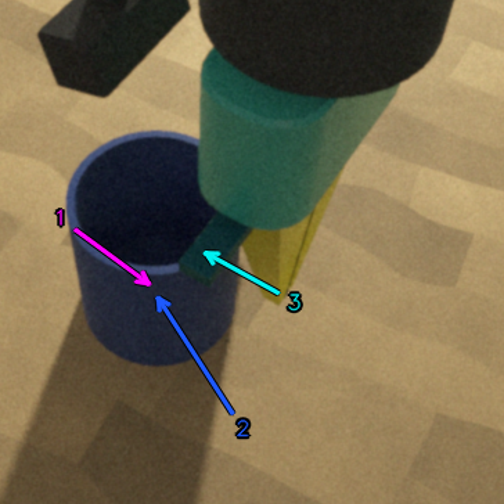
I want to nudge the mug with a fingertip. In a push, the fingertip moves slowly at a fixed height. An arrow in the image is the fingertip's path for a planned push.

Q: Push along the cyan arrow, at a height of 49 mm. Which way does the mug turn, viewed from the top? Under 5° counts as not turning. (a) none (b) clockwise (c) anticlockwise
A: a
